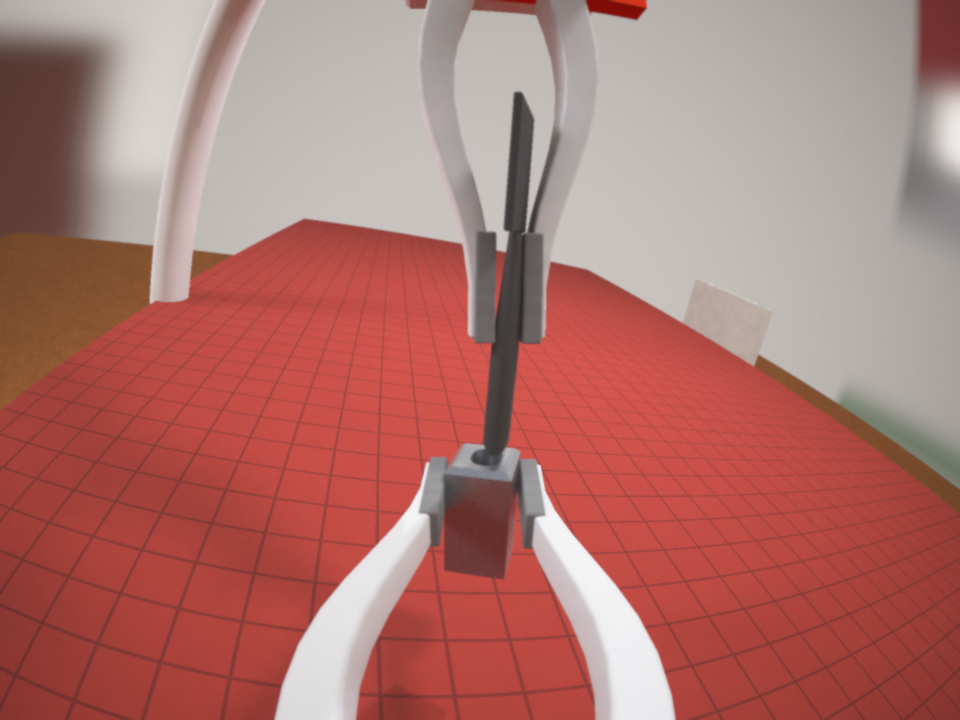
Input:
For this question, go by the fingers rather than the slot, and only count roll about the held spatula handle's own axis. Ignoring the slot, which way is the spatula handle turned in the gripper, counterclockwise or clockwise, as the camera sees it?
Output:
It's turned clockwise in the gripper.
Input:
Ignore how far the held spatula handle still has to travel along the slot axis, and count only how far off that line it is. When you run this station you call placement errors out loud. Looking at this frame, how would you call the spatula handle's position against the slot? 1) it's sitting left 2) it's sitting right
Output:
2
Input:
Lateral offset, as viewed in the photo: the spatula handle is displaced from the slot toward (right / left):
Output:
Right
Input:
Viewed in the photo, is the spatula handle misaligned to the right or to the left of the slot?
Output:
Right
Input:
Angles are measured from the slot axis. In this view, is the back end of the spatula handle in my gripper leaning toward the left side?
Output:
No
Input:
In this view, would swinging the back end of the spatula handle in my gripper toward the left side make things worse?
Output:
No
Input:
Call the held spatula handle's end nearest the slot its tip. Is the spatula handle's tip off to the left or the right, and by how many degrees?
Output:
The left, 2.9°
